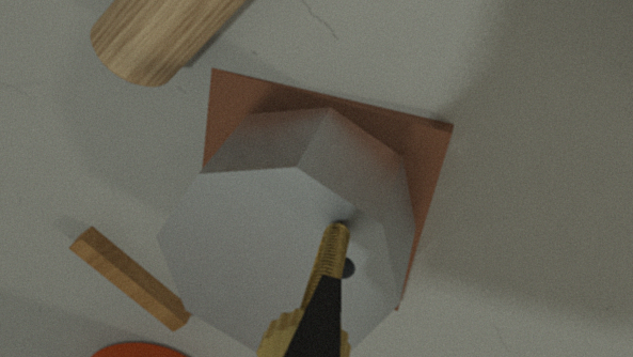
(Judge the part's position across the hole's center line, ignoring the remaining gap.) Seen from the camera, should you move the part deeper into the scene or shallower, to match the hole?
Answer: Deeper
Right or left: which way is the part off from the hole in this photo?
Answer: It's off to the left.
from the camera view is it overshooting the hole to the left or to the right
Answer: to the left
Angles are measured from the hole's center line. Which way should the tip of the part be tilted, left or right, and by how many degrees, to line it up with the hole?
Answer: Right, 3.4 degrees
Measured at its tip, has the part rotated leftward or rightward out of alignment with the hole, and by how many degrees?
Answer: Leftward, 3.4°
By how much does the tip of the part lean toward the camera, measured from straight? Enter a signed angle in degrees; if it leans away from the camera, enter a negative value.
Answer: -10.9°
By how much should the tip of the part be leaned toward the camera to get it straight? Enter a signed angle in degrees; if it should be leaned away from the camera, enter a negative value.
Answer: 10.9°
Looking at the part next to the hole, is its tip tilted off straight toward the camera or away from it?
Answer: Its tip is tilted off away from the camera.
